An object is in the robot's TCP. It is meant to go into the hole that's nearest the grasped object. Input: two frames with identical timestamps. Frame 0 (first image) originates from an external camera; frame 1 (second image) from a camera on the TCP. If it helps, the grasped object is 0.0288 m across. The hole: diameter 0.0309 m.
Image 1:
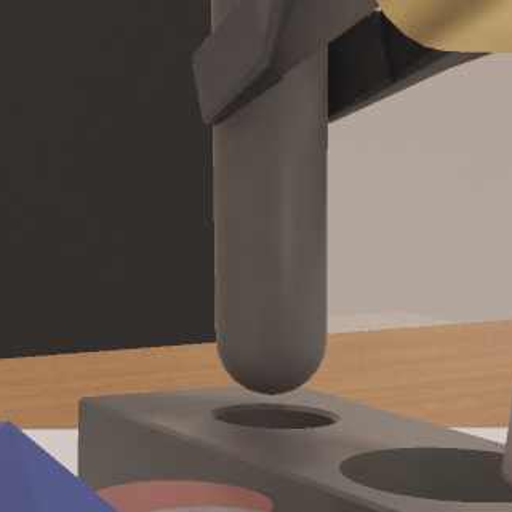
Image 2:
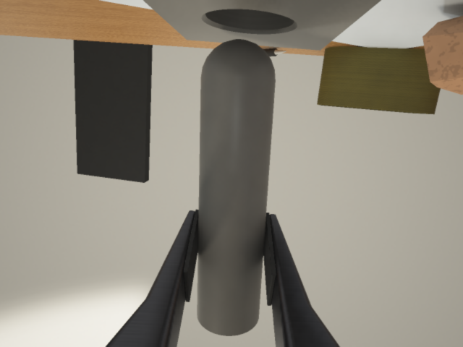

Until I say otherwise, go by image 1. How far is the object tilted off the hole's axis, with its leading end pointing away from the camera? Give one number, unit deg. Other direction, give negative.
1

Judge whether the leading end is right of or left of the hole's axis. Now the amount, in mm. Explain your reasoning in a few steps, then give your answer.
Leading end at [271, 392], hole at [275, 415]
Gap along the axis ≈ 4.7 mm
Pushed straight in, it lands at [271, 410]
Its miss has a component of 4.6 px left
Scale that way ≈ 3.86 px/mm
Offset = 4.6 / 3.86 = 1.2 mm
=> Left, 1.2 mm

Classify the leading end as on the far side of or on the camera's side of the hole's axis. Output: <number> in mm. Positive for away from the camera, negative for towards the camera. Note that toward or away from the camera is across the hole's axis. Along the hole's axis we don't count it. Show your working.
Image 1: leading end at [271, 392], hole at [275, 415]
Image 2: leading end at [239, 40], hole at [249, 23]
Let g be the gap along the axis, d the offset away from image 1's camera, and s the offset to the right in image 1
s ≈ -1.2 mm
In image 1 it looks 6.0 mm out along the axis: 0.98 g + 0.19 d = 6.0
In image 2 it looks -2.9 mm across the axis (right is positive): -0.53 d - 0.85 s = -2.9
Solving: g = 4.7 mm, d = 7.4 mm
=> 7.4

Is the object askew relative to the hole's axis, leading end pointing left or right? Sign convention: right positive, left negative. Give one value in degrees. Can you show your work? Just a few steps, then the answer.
Leading end at [271, 392]
50 mm back along its center line: [270, 198]
If it were straight, that would be at [278, 198]
The difference has a component of 8.0 px left
At about 3.95 px/mm, that's 8.0 / 3.95 = 2.0 mm
Its rear end leans asin(2.0 / 50) = 2° that way, so its leading end points right
=> 2
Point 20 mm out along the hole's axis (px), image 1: [278, 338]
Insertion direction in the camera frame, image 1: [-0.05, 0.97, 0.22]
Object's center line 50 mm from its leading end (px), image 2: [234, 170]
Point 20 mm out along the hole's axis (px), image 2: [243, 82]
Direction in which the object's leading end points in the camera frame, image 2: [0.04, -0.97, -0.23]
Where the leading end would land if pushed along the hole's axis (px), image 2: [241, 27]
